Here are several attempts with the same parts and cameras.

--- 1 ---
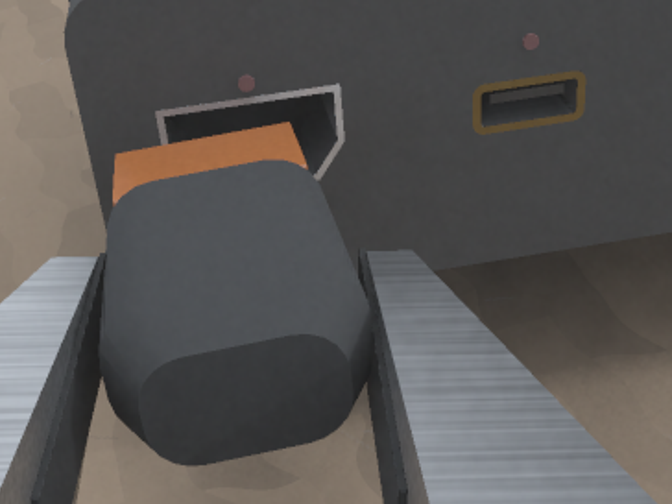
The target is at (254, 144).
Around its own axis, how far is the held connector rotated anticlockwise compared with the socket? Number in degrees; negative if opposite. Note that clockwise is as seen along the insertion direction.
1.6
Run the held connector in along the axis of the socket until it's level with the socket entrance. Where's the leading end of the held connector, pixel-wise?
(207, 149)
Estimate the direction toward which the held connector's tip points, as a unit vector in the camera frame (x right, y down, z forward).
[-0.14, -0.37, 0.92]

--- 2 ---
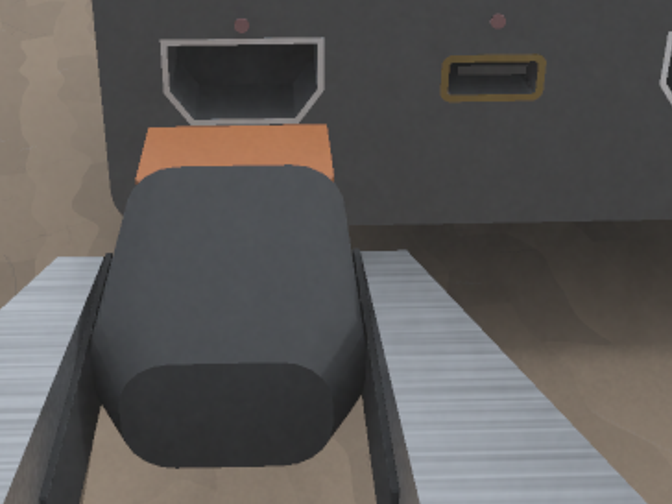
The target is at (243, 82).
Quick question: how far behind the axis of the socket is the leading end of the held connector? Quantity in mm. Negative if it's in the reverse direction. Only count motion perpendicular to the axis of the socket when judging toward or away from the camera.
0.0
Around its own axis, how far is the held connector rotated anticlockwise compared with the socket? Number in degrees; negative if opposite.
0.0
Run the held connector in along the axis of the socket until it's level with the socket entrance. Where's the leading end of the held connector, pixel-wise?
(243, 82)
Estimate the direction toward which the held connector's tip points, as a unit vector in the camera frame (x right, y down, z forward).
[-0.02, -0.43, 0.90]

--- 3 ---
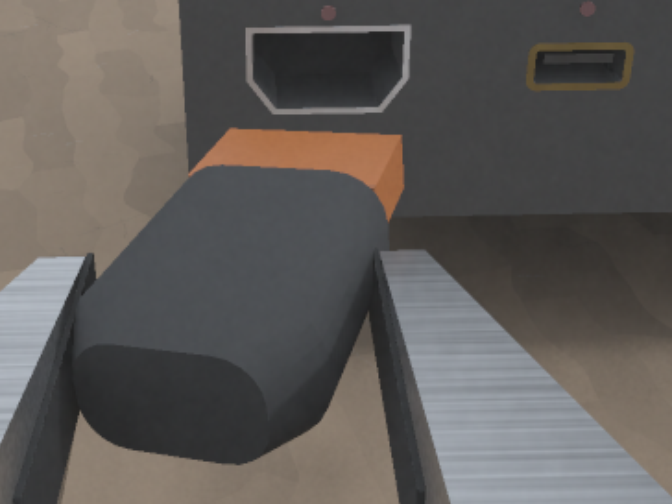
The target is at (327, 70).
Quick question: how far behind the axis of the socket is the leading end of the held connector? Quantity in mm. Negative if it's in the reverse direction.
2.0
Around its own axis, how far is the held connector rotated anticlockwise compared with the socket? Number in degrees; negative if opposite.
4.9
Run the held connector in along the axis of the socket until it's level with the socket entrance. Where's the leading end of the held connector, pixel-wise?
(308, 86)
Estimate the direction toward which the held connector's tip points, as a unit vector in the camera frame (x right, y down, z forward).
[0.30, -0.40, 0.87]

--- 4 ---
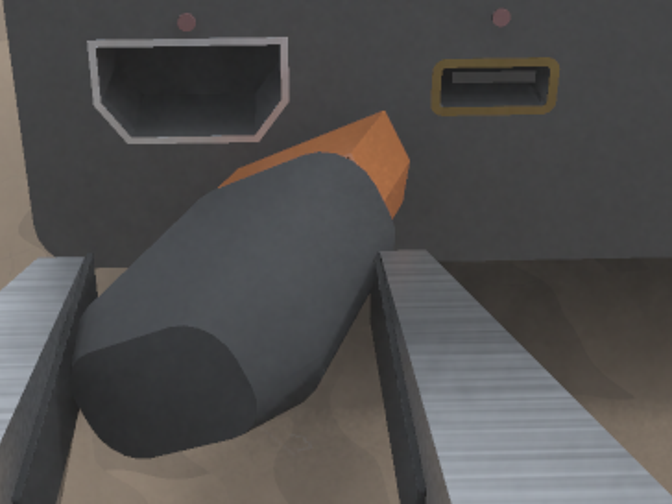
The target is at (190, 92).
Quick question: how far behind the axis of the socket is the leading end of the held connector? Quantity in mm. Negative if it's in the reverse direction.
9.0
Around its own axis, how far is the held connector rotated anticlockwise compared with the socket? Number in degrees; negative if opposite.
28.9
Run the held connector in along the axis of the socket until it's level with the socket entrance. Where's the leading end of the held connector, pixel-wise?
(327, 163)
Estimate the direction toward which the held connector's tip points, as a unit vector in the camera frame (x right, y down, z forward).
[0.35, -0.36, 0.86]

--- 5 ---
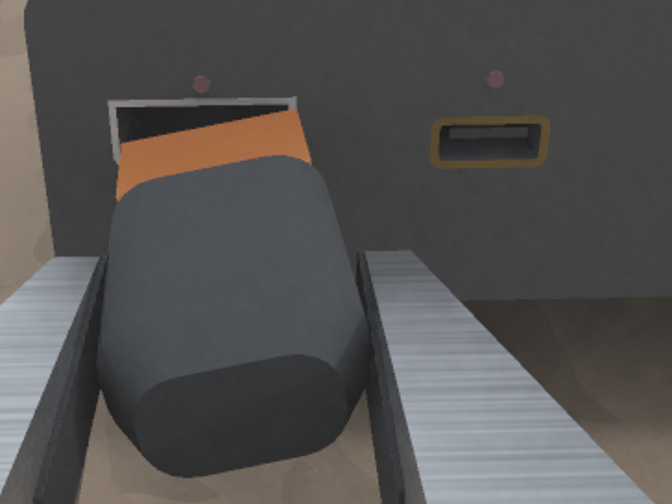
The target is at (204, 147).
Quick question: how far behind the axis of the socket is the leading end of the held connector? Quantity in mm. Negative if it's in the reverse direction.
-1.2
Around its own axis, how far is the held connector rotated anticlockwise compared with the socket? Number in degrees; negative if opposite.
9.0
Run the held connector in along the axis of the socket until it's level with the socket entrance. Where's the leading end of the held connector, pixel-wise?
(220, 139)
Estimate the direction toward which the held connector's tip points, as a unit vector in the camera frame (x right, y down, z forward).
[-0.10, -0.44, 0.89]
